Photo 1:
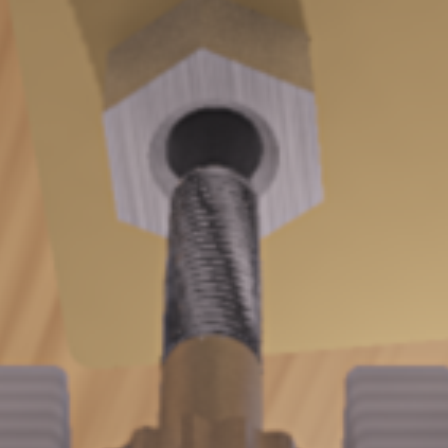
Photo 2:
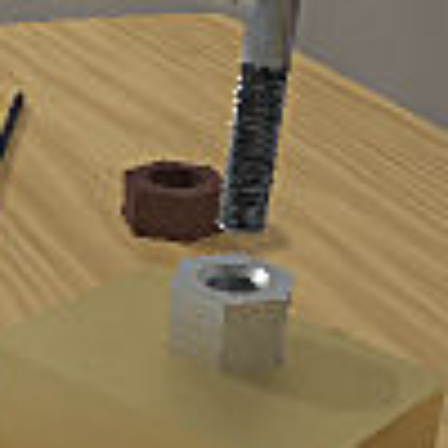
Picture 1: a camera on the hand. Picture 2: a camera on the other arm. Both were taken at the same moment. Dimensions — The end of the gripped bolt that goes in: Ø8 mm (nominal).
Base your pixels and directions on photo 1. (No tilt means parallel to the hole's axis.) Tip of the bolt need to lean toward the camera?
Yes
